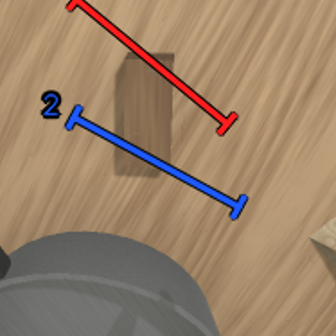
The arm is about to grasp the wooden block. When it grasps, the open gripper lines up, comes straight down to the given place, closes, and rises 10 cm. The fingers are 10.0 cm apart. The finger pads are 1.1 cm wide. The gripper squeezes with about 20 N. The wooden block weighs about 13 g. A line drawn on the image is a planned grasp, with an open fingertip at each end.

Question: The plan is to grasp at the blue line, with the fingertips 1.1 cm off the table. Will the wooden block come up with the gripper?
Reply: No.
